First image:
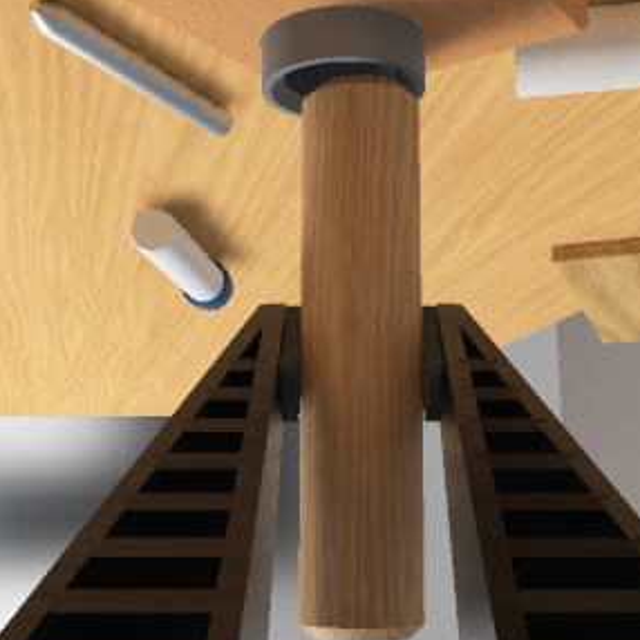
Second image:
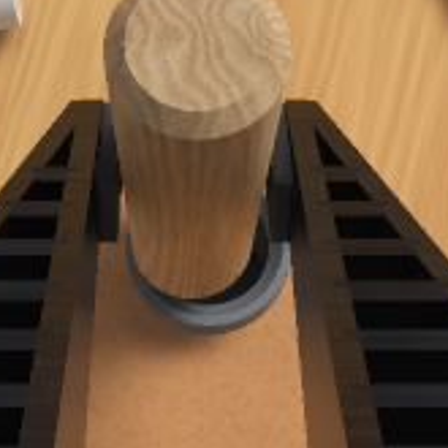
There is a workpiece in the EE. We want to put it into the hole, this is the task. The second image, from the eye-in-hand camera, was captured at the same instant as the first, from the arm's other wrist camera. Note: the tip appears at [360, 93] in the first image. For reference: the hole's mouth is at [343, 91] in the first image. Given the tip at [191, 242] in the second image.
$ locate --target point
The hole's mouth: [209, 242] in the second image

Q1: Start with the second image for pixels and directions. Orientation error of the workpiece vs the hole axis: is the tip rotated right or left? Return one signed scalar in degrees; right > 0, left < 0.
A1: -1

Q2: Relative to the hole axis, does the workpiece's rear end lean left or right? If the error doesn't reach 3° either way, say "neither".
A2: neither

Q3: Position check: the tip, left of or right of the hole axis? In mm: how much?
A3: left, 2.5 mm

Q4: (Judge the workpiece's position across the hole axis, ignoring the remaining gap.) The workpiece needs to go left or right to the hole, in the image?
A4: Right

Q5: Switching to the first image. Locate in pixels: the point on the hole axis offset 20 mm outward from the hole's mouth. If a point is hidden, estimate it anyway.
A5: [346, 222]

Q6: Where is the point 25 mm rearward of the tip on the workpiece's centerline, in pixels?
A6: [361, 257]

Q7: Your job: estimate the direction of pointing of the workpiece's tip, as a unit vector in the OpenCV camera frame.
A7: [0.00, -0.99, 0.16]

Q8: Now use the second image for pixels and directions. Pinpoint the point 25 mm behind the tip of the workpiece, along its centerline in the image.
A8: [193, 197]

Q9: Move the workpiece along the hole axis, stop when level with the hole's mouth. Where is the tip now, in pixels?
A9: [191, 243]

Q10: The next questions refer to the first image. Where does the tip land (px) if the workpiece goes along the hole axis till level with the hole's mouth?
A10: [360, 91]
